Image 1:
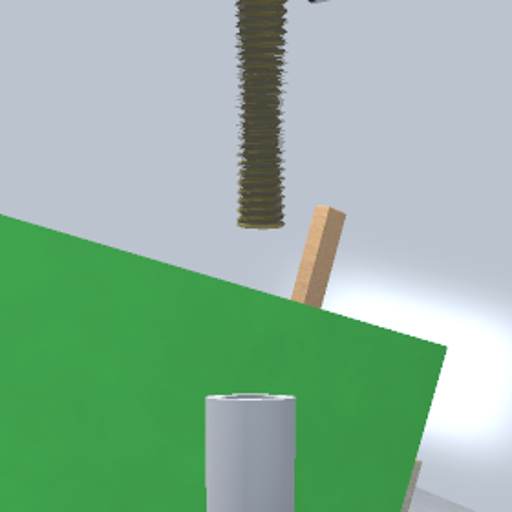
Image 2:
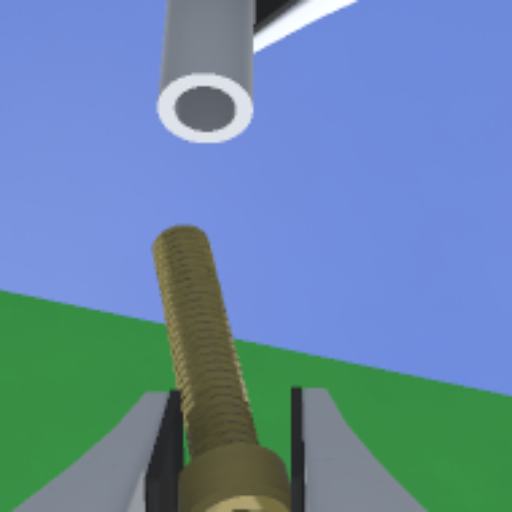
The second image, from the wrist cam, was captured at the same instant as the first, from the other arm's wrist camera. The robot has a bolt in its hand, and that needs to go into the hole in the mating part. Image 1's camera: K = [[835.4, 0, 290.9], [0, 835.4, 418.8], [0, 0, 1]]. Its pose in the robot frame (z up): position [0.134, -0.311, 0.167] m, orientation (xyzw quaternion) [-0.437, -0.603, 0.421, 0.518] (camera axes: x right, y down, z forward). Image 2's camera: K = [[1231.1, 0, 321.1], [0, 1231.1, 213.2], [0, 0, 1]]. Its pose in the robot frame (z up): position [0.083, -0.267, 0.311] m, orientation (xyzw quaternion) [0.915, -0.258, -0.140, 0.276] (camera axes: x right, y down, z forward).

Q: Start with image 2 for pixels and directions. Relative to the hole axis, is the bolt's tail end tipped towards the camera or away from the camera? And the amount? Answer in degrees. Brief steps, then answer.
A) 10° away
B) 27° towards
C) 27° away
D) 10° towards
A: If it were straight, the bolt would be seen about 49° from end-on
It's seen about 39° from end-on
Its tail end leans 49 - 39 = 10° towards the camera, so its tip points away from the camera
Final answer: D

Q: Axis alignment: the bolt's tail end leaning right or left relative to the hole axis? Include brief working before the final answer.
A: Tip at (181, 246)
30 mm back along its center line: (214, 405)
If it were straight, that would be at (169, 438)
The difference has a component of 43.6 px right
At about 8.56 px/mm, that's 43.6 / 8.56 = 5.1 mm
Its tail end leans asin(5.1 / 30) = 10° that way, so its tip points left
Final answer: right

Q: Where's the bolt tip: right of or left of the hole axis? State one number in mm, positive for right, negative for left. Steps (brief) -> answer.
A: Tip at (181, 246), hole at (205, 109)
Gap along the axis ≈ 27.1 mm
Pushed straight in, it lands at (189, 109)
Its miss has a component of 15.9 px left
Scale that way ≈ 6.71 px/mm
Offset = 15.9 / 6.71 = 2.4 mm
Final answer: -2.4

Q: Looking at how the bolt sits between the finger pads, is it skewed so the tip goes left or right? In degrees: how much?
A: 11° left
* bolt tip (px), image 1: (260, 226)
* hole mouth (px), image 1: (250, 397)
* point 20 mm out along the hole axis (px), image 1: (250, 270)
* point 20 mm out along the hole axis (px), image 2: (200, 207)
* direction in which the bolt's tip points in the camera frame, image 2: [-0.22, -0.60, 0.77]
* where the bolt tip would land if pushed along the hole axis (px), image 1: (260, 396)

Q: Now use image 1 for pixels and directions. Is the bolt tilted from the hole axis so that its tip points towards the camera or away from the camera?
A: away

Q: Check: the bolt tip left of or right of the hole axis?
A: right

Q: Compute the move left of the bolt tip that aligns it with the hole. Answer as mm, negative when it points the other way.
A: +1.7
